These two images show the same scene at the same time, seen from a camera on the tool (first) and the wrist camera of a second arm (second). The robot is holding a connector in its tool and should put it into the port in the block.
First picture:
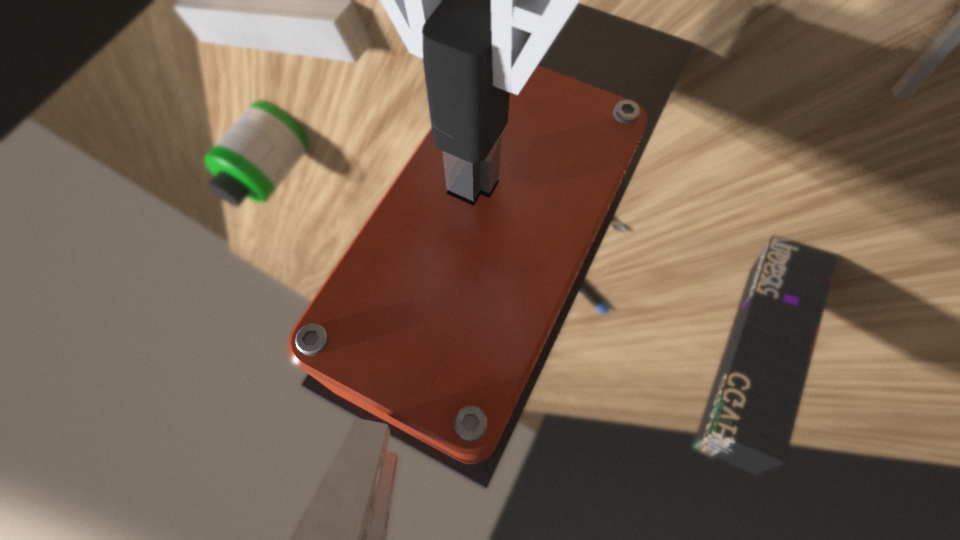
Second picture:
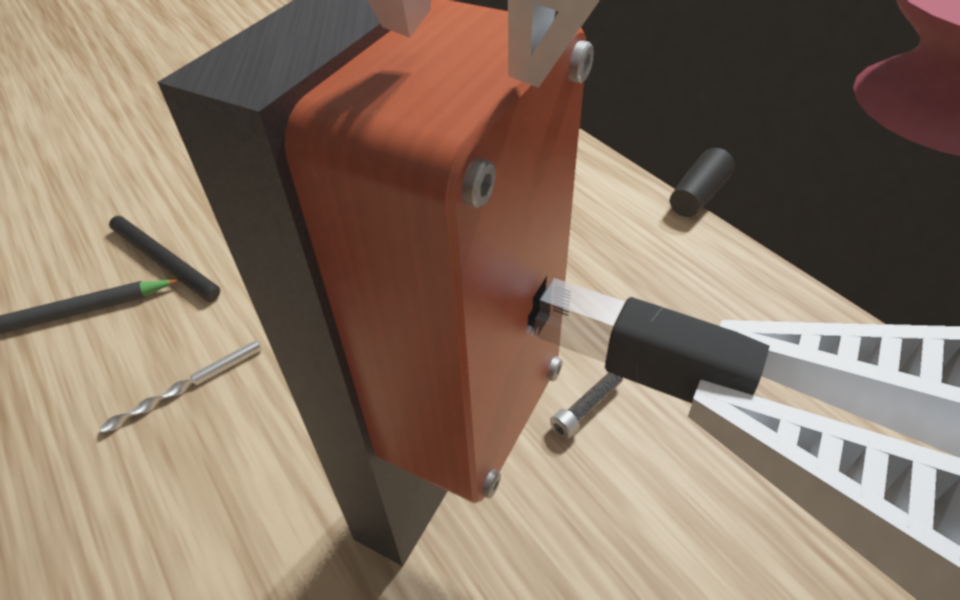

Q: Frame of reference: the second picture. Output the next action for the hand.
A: It's lined up and straight, so guide it straight in.
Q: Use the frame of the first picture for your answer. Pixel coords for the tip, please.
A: [472, 175]
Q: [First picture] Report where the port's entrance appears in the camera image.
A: [472, 179]
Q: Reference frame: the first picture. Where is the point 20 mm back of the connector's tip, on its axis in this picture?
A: [470, 114]
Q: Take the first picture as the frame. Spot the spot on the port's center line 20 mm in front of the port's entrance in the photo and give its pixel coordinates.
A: [470, 119]
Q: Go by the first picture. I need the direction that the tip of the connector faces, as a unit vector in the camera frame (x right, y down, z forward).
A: [0.00, 0.41, 0.91]
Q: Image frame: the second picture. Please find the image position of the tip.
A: [545, 308]
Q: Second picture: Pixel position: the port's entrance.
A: [539, 306]
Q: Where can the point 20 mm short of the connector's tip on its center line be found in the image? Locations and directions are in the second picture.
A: [641, 342]
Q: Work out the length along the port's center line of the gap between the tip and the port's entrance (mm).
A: 1.4
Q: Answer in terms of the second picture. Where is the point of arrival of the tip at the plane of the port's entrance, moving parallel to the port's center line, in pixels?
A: [539, 306]
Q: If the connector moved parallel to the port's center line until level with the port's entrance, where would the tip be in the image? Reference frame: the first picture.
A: [472, 179]
